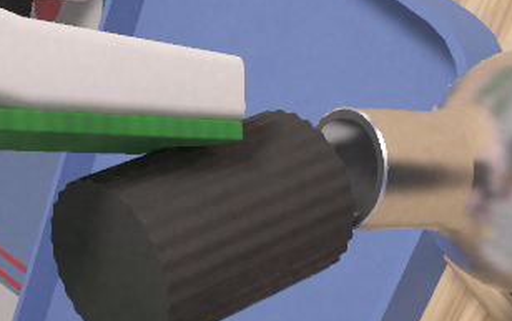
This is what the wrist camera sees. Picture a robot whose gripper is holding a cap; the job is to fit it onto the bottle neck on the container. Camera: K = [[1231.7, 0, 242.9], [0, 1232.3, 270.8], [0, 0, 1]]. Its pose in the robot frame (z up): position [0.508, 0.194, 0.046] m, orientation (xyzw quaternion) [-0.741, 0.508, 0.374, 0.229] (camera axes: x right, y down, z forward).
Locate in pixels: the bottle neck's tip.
(342, 169)
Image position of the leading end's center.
(292, 191)
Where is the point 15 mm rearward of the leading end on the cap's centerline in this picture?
(203, 229)
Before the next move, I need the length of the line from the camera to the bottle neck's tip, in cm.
15.2 cm
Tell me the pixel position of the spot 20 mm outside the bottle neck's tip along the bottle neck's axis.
(211, 167)
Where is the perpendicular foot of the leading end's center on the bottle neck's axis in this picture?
(321, 168)
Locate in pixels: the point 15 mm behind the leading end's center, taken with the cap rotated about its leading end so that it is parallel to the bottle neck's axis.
(194, 191)
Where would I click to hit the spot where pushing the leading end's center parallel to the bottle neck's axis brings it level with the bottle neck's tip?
(312, 191)
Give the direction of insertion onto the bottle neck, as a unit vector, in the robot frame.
[0.00, 0.00, -1.00]
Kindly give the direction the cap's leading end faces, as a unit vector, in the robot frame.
[0.26, 0.14, -0.95]
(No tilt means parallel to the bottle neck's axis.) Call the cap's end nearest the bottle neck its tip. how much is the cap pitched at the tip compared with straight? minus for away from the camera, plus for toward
-3°
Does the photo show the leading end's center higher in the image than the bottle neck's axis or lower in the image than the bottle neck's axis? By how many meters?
0.0028 m lower
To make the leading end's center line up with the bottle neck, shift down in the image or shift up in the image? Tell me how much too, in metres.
0.0028 m up
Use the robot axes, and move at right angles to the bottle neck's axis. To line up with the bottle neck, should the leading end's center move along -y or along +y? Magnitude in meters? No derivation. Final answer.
0.0044 m -y
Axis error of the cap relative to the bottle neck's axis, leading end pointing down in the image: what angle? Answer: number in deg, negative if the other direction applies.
-17
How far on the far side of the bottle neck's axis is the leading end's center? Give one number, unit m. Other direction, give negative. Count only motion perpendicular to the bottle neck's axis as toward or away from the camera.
0.0056
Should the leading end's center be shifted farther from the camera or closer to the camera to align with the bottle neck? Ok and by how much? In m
0.0056 m closer
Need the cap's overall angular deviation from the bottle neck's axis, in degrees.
17
